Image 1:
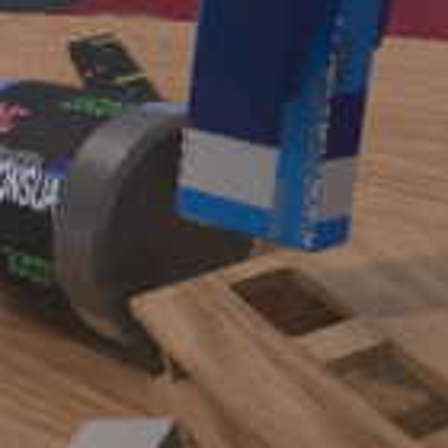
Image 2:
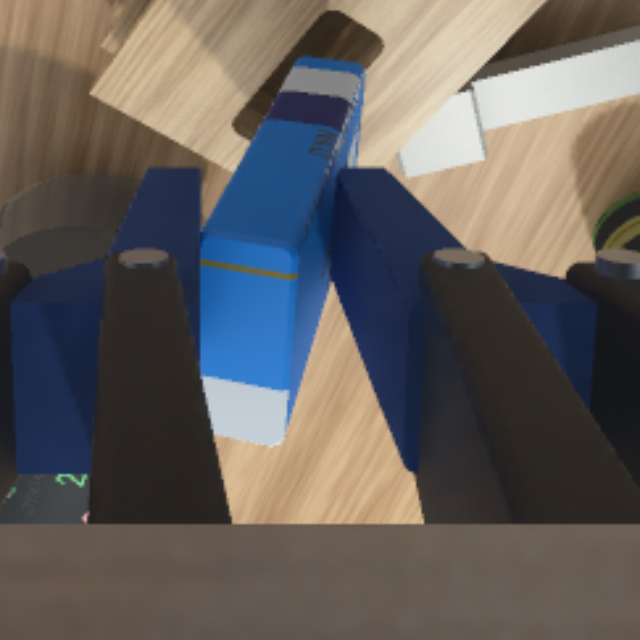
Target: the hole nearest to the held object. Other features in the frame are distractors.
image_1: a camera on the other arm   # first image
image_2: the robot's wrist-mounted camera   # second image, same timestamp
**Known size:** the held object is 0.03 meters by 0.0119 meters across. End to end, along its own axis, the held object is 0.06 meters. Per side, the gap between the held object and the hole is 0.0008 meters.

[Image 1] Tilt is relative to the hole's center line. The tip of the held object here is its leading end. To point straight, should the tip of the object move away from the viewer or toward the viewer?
away
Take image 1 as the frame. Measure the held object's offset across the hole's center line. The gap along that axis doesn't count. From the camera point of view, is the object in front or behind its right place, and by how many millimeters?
In front, 1.0 mm
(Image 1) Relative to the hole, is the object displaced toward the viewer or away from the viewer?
Toward the viewer
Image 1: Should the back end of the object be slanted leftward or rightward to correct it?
It should be slanted leftward.
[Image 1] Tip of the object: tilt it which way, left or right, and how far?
17° to the right
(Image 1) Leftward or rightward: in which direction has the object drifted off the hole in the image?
Leftward
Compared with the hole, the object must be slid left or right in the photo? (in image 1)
Right
